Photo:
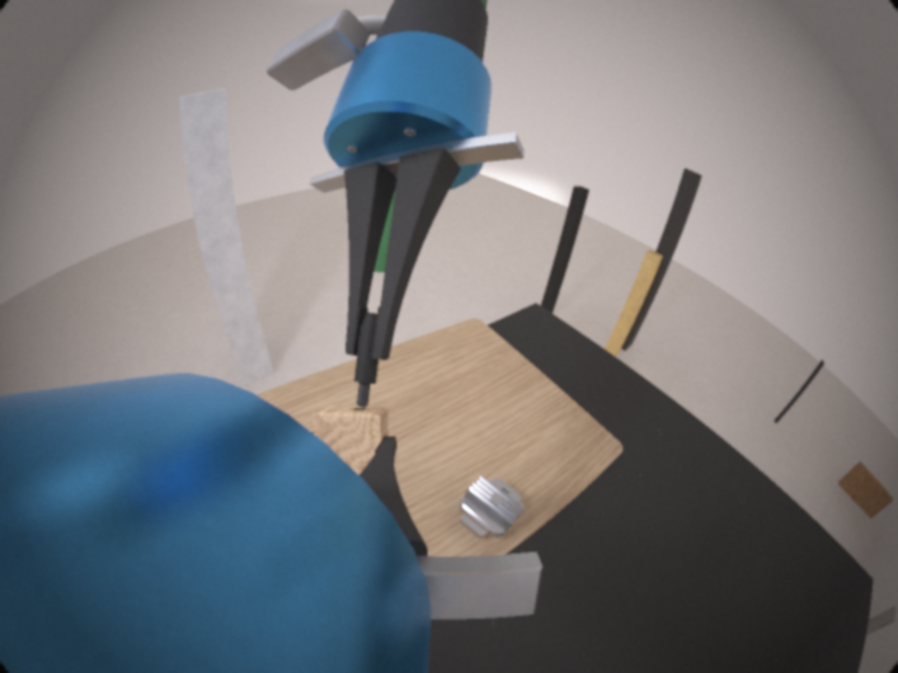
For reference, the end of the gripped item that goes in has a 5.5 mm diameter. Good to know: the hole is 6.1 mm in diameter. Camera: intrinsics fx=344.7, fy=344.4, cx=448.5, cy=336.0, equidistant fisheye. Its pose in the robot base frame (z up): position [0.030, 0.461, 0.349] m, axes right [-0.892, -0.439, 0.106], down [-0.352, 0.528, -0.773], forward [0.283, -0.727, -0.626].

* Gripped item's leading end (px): [362, 406]

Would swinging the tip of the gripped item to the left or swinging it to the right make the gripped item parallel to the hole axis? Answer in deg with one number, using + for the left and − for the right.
-8

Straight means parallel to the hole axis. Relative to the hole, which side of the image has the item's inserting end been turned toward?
Left

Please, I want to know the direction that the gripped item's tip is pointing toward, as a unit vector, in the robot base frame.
[-0.26, 0.63, -0.73]

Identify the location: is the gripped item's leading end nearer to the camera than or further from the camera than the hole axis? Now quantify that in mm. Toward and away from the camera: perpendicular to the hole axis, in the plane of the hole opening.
Can't tell exactly from this view: somewhere between 14.0 mm nearer and 0.0 mm. I'd look again from closer, or from another side.
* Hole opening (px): [359, 409]
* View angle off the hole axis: 79°
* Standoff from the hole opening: 2.0 mm

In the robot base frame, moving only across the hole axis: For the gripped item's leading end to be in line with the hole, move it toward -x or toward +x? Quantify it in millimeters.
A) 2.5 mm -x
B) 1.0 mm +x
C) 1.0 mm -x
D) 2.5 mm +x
D
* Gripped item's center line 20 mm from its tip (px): [367, 362]
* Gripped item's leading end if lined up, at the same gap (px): [359, 405]

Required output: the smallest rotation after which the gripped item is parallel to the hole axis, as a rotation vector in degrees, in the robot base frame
[-5, 4, 5]
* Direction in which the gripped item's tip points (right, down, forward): [-0.13, 0.99, -0.07]
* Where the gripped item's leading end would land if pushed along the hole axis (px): [362, 410]
